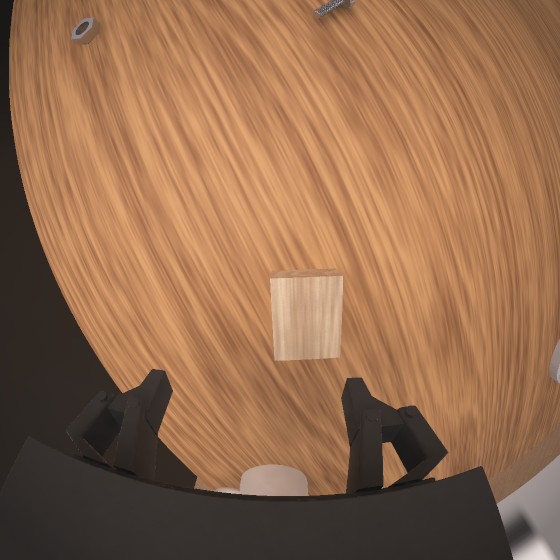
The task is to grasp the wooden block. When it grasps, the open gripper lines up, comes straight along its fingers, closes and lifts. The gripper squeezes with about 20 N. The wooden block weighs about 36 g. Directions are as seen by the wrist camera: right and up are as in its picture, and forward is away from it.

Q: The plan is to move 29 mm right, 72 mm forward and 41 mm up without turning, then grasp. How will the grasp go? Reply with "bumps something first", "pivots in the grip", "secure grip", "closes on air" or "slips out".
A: secure grip

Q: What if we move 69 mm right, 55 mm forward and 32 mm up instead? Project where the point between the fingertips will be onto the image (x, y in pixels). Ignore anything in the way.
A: [375, 299]

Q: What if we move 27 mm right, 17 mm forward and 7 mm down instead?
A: [314, 388]
